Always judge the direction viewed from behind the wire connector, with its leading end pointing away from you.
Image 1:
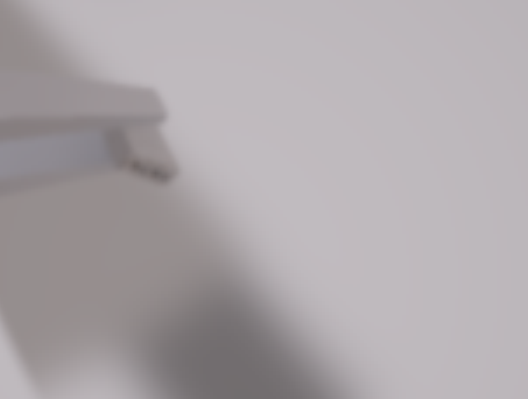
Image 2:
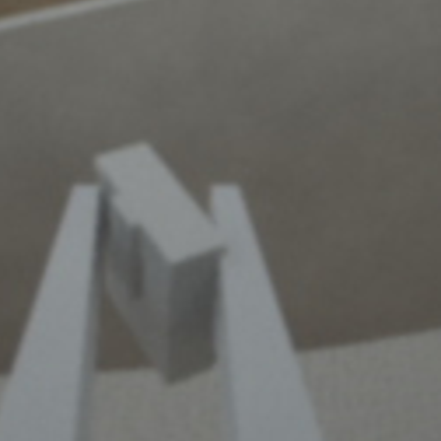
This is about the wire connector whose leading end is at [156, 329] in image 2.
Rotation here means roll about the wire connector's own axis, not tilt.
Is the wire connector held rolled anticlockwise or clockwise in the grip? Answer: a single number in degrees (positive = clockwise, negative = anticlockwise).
-26.1
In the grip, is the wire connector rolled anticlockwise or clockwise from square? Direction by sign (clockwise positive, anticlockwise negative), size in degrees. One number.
-26.1
